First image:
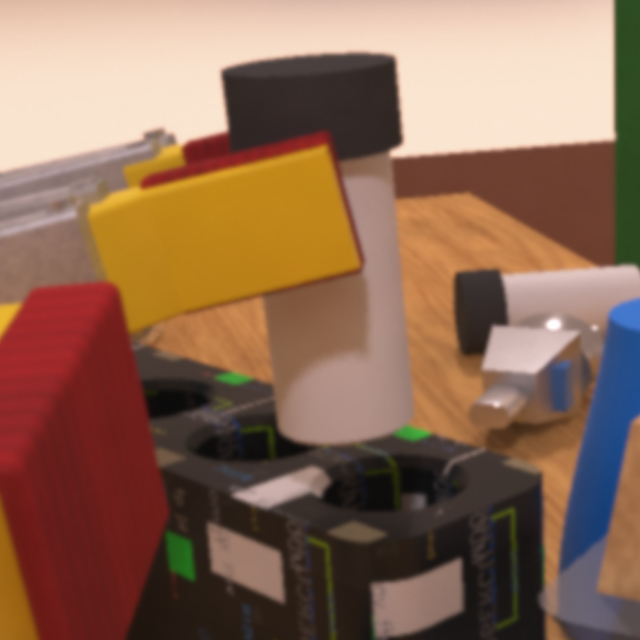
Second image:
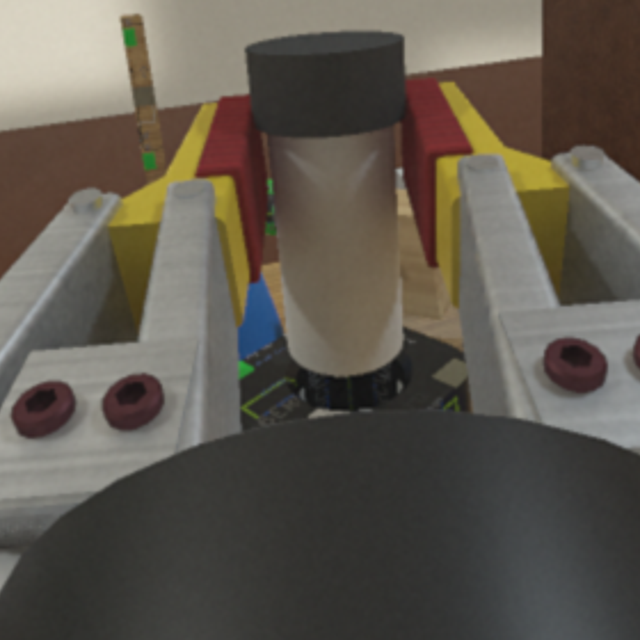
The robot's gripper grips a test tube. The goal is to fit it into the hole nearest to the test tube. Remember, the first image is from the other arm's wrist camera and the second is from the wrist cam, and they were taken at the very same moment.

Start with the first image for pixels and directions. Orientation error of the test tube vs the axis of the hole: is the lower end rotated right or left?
right
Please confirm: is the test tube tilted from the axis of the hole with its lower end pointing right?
yes
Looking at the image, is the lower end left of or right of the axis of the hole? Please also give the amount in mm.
left, 7 mm
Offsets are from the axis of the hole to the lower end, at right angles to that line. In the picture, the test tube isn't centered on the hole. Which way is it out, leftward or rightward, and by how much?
Leftward, 7 mm
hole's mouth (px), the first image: (389, 481)
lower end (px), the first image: (347, 423)
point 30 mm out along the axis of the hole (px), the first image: (381, 329)
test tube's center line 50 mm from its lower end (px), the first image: (318, 159)
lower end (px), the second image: (345, 342)
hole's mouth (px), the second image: (348, 369)
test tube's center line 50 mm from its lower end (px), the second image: (330, 125)
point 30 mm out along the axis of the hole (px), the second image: (338, 253)
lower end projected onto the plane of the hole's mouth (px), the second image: (349, 389)
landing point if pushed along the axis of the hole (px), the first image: (350, 482)
